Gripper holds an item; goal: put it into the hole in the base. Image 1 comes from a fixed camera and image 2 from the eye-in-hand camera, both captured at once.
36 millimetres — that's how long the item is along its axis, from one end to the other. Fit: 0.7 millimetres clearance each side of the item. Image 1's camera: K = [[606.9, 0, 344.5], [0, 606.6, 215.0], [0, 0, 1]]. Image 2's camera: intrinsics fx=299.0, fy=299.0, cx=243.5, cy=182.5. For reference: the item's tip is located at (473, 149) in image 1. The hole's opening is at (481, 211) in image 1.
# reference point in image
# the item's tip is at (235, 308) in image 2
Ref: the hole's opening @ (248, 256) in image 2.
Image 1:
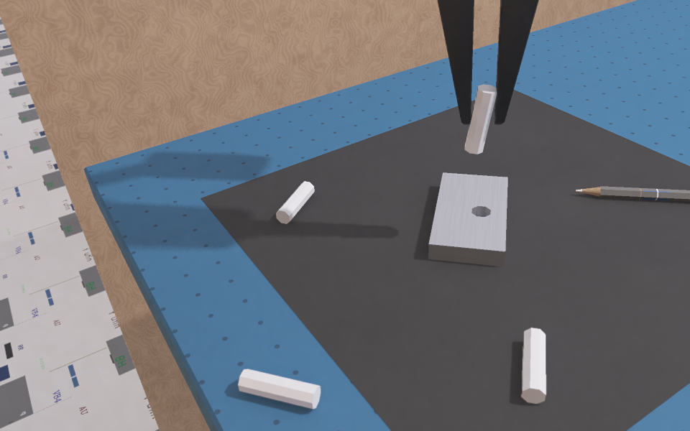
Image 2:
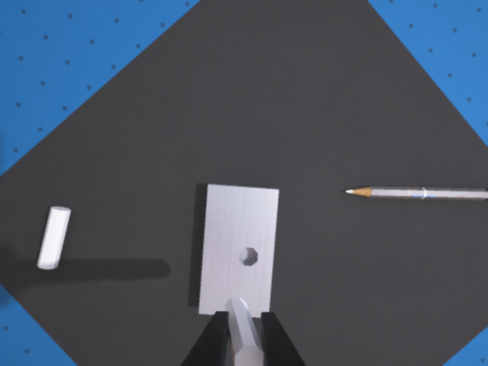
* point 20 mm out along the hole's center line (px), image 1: (483, 183)
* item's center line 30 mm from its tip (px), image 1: (485, 98)
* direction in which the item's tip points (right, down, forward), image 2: [-0.16, -0.05, 0.99]
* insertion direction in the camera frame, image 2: [-0.03, -0.04, 1.00]
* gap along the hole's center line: 47 mm
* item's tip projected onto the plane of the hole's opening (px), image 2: (235, 271)
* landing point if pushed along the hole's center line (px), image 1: (468, 219)

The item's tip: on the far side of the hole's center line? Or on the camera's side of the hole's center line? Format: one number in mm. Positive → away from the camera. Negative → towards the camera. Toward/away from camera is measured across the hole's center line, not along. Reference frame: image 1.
-9

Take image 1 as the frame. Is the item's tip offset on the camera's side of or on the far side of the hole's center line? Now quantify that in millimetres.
camera's side, 9 mm

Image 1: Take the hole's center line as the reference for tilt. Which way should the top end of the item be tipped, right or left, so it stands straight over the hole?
It should be tipped left.

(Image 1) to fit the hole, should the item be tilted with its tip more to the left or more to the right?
right

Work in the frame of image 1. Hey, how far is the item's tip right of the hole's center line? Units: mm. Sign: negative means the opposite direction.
-7

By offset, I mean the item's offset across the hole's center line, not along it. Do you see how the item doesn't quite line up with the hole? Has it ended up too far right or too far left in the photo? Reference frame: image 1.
It's ended up too far left.

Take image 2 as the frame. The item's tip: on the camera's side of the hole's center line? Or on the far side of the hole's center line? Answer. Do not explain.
far side

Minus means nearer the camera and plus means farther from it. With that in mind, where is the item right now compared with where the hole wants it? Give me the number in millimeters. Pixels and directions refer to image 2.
+9 mm
